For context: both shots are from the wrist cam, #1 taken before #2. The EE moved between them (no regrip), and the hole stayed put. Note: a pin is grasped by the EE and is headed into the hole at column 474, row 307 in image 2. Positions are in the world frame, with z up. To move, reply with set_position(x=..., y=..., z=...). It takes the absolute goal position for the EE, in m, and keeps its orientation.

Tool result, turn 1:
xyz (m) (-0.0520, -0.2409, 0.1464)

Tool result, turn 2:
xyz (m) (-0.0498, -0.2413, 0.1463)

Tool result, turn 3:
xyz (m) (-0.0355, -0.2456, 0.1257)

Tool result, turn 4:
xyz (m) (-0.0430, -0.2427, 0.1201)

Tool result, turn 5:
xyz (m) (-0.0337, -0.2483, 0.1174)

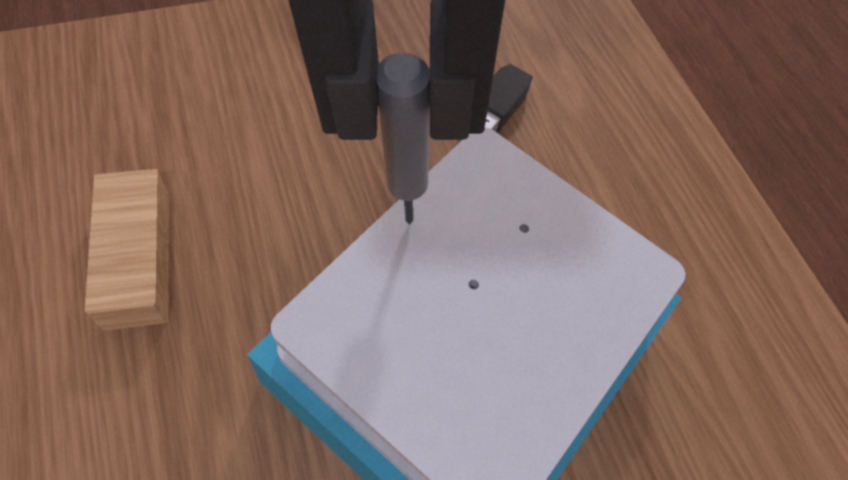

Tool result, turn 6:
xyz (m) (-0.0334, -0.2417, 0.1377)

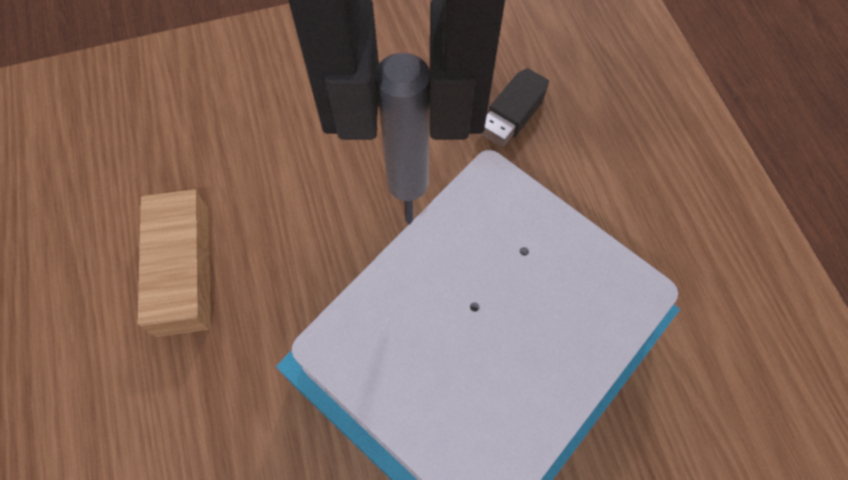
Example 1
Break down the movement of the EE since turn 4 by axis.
(0.0096, 0.0010, 0.0176)
